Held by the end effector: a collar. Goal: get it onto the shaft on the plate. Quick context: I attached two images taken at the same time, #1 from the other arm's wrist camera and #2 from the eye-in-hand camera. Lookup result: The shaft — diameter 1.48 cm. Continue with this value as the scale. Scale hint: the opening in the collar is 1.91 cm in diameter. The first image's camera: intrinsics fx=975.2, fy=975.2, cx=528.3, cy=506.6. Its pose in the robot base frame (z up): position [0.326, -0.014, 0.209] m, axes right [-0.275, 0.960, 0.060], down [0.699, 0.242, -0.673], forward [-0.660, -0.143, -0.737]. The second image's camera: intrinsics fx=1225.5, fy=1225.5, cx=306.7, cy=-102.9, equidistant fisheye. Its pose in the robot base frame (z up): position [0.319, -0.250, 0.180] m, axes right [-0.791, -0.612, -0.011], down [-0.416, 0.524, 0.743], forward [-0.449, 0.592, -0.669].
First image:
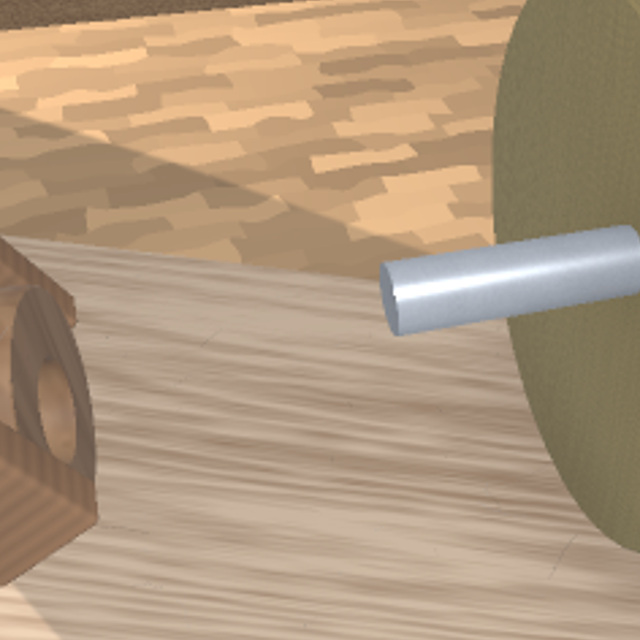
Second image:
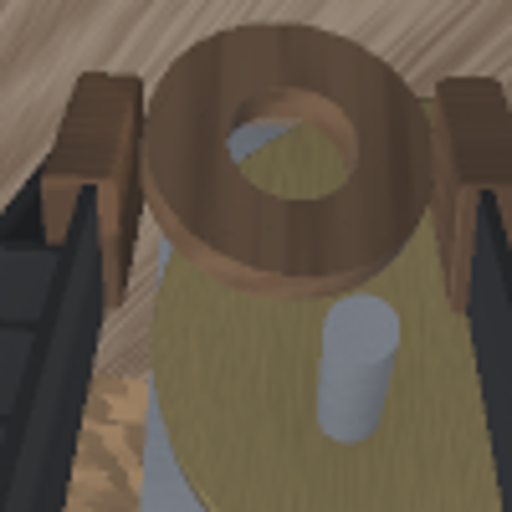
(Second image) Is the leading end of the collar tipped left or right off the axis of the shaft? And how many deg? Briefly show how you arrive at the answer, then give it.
Leading end at (282, 170)
10 mm back along its center line: (295, 135)
If it were straight, that would be at (282, 136)
The difference has a component of 12.7 px right
At about 7.03 px/mm, that's 12.7 / 7.03 = 1.8 mm
Its rear end leans asin(1.8 / 10) = 10° that way, so its leading end points left
So: 10° left
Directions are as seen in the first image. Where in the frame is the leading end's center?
(58, 411)
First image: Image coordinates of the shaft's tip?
(388, 300)
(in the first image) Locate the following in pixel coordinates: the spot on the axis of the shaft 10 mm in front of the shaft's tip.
(339, 308)
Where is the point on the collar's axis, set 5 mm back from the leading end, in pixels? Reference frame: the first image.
(27, 414)
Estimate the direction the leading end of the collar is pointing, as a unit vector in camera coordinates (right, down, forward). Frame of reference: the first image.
[0.98, -0.10, 0.15]
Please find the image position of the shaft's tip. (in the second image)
(362, 329)
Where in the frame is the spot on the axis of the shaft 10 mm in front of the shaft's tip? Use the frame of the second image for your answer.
(365, 309)
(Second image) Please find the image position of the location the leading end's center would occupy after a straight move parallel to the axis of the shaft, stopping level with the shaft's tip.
(282, 327)
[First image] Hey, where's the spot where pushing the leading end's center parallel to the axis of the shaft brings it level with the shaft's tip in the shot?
(410, 347)
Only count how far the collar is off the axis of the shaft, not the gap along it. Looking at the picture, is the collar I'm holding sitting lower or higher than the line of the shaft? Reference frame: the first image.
lower
